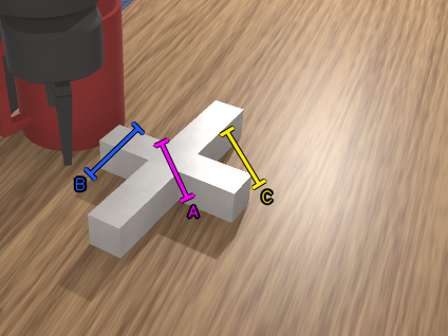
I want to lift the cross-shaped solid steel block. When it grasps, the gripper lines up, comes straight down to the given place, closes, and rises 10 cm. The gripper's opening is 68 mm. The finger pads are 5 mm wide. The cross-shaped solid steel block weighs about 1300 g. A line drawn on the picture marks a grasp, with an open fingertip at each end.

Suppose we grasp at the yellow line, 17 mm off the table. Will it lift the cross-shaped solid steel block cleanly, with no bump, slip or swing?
No.
